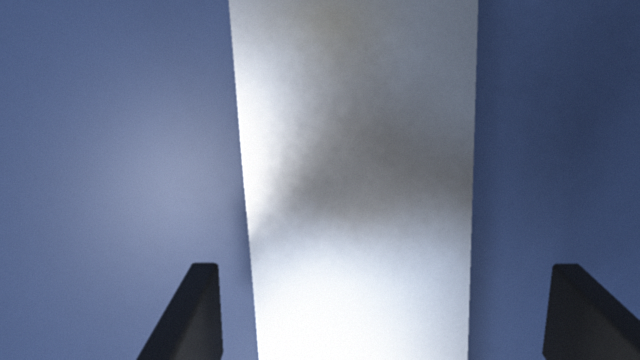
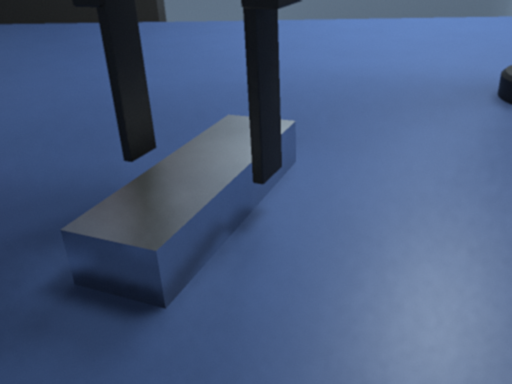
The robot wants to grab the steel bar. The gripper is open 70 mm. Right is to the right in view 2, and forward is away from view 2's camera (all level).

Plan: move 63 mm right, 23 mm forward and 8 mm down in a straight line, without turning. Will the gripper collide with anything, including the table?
Yes.
